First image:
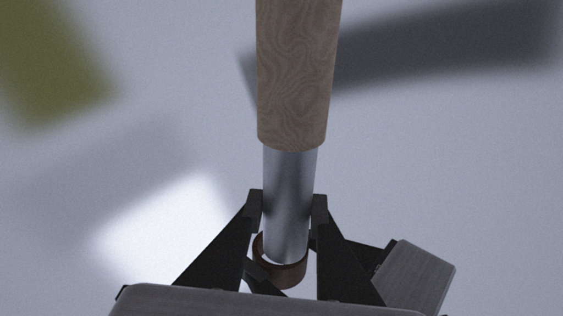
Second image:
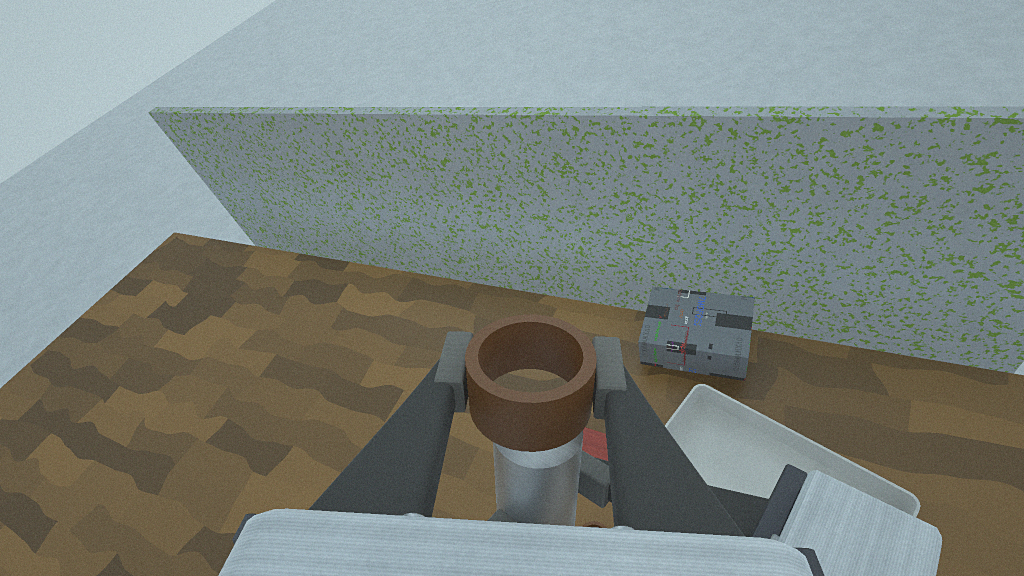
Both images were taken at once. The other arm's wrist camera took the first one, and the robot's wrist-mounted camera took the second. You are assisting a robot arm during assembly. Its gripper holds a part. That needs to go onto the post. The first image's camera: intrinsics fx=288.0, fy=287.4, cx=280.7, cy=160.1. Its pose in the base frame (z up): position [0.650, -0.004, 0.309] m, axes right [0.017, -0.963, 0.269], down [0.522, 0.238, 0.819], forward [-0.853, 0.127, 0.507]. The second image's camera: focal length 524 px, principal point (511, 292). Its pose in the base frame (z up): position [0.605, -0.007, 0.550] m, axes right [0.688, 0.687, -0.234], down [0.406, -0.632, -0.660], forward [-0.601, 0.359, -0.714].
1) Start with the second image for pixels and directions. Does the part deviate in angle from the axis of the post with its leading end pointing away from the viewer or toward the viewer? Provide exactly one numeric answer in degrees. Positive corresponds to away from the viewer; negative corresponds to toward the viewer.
0

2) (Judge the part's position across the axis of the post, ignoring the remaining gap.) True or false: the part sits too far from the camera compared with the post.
True

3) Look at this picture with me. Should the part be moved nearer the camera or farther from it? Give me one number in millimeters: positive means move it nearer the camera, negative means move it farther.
+4.9 mm

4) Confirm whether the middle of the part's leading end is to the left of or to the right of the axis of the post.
Left
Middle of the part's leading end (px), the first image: (280, 245)
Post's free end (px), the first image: (284, 246)
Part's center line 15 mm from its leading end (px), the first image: (279, 263)
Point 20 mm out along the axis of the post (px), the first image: (283, 270)
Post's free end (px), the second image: (537, 430)
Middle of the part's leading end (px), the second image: (530, 402)
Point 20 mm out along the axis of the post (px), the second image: (538, 374)
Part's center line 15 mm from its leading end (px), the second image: (530, 360)
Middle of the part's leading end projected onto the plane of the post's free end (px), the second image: (530, 415)
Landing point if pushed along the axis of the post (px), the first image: (280, 239)
